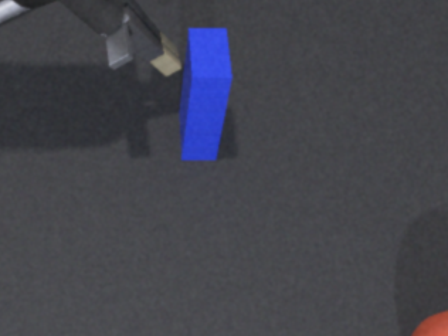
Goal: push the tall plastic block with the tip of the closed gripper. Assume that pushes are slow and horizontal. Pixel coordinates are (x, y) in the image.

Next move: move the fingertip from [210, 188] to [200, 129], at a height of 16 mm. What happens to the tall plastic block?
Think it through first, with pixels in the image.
In the image, it goes mostly up.
The center of mass is at [202, 97]. Projected to the push's height, it's at [198, 124].
The push's line passes through the center of mass.
Pushing up, through the center of mass, slides it with almost no turn.
Answer: It slides along with almost no turn.
